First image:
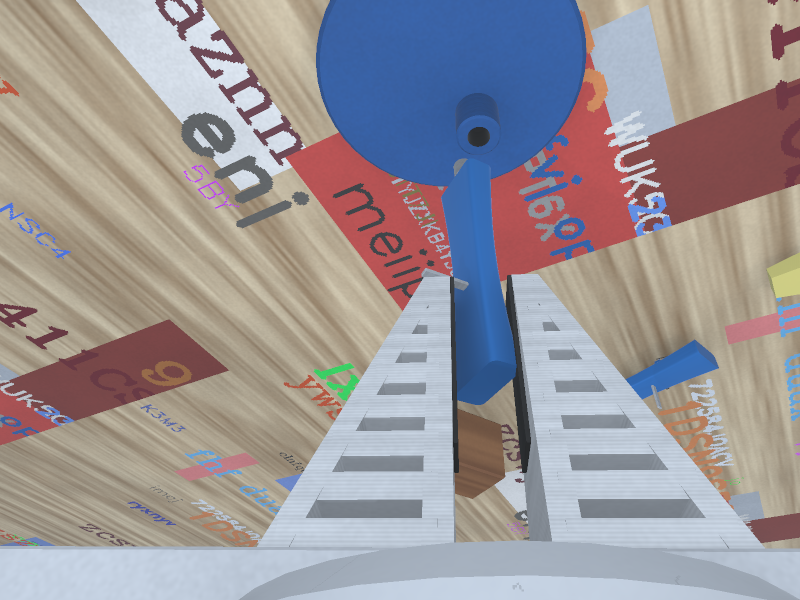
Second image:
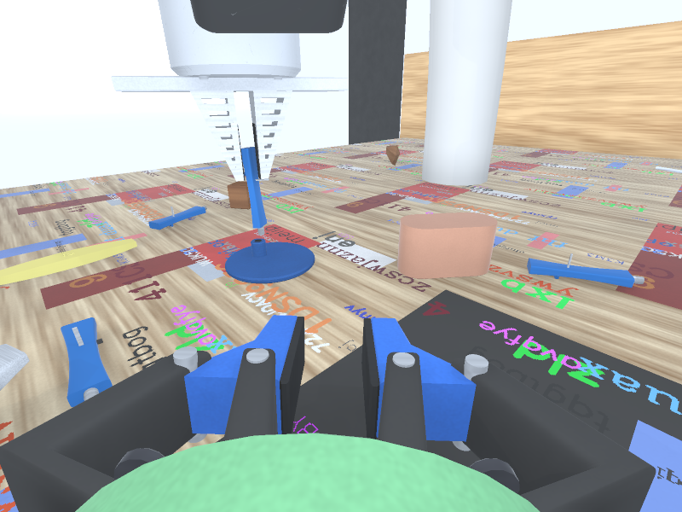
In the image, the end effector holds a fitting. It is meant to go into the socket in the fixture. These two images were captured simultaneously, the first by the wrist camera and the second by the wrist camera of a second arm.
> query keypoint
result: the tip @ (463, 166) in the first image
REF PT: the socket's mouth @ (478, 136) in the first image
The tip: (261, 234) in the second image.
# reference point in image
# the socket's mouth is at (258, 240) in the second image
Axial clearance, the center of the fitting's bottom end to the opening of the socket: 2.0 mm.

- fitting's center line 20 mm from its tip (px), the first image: (471, 238)
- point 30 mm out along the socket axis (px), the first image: (487, 241)
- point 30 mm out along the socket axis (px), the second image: (251, 189)
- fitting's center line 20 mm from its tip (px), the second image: (256, 200)
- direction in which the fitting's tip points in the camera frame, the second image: [0.07, 0.93, 0.37]
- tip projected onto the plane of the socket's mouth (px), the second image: (261, 237)
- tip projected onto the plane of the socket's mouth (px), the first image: (463, 160)

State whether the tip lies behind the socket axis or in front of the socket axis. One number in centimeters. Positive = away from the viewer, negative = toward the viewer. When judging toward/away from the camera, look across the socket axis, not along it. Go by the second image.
0.5

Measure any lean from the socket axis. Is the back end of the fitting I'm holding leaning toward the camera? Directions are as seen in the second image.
No.

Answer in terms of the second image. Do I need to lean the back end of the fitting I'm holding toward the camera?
Yes.

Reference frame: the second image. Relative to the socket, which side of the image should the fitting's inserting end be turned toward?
Left

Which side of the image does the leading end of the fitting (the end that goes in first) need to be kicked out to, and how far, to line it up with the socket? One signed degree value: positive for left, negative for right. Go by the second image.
3°

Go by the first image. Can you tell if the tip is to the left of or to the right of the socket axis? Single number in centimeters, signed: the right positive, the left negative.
-0.3

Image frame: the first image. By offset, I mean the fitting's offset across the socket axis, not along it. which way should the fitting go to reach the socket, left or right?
right
